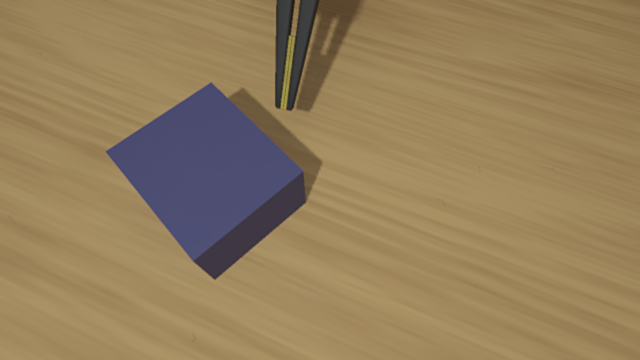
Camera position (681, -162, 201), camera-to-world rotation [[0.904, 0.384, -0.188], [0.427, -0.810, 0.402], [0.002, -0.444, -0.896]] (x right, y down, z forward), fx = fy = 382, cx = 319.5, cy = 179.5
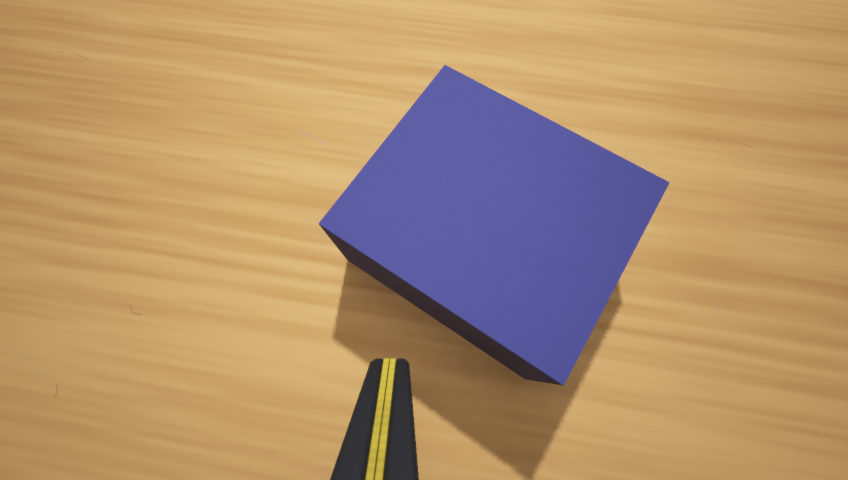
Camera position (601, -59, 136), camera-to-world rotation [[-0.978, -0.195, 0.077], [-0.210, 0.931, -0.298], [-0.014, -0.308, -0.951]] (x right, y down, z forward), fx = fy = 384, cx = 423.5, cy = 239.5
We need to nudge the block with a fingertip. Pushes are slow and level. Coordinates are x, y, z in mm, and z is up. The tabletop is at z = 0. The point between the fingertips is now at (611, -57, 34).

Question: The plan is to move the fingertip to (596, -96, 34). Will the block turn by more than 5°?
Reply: No.

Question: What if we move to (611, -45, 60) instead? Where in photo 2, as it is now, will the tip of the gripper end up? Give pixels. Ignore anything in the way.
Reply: (360, 431)

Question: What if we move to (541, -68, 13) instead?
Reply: (632, 378)

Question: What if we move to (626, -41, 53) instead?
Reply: (289, 429)

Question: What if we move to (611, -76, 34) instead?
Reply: (406, 293)

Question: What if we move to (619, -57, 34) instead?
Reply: (361, 357)

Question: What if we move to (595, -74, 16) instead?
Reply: (458, 320)

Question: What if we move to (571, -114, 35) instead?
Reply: (572, 192)

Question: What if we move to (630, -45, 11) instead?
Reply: (328, 390)
